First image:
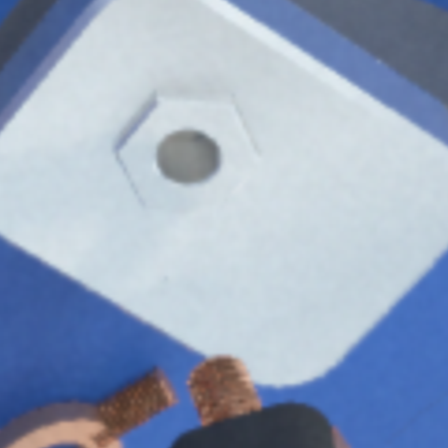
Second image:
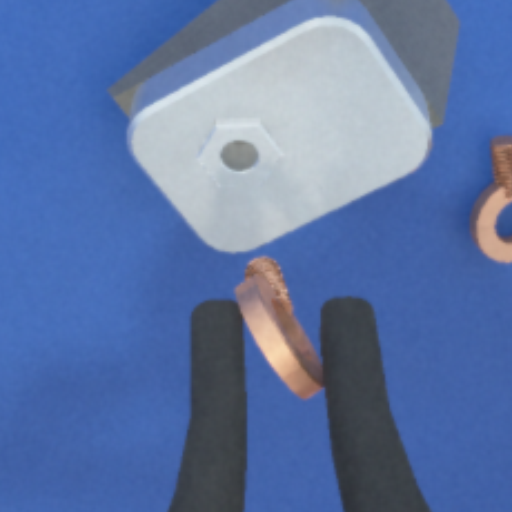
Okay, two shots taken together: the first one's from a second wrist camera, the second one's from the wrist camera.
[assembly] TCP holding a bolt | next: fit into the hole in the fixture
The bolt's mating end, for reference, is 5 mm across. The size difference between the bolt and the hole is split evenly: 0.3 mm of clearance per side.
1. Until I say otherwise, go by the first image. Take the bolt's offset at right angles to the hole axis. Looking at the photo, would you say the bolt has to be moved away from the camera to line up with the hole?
No
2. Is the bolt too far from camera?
Yes
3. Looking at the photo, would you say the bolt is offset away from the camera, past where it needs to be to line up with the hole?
Yes
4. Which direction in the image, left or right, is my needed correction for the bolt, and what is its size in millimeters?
Left, 1.6 mm
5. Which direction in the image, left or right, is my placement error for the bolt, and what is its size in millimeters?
Right, 1.6 mm
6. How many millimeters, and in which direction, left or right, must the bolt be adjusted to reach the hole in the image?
1.6 mm, left
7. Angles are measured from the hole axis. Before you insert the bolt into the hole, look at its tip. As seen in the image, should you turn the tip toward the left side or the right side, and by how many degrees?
The right side, 12 degrees
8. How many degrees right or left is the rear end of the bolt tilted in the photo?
12° right.
